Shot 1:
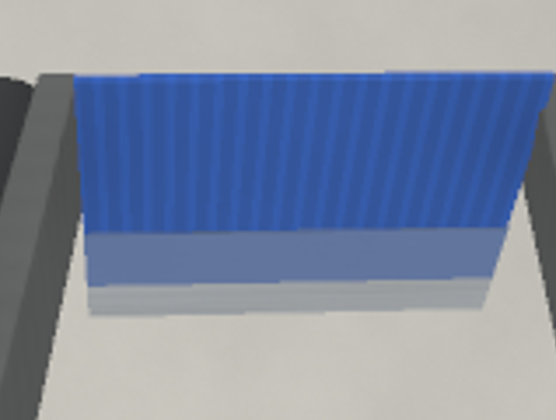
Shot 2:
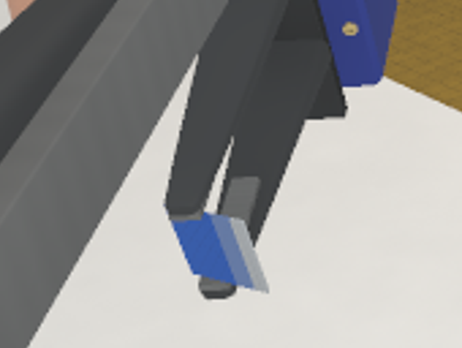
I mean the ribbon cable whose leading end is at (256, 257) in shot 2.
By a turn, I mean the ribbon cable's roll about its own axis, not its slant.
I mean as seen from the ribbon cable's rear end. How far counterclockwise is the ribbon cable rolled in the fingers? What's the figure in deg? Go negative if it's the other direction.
4

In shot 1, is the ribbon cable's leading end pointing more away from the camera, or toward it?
away

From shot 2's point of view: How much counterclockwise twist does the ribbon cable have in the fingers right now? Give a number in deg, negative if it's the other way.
-4

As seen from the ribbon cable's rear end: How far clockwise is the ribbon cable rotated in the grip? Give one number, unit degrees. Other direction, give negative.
-4
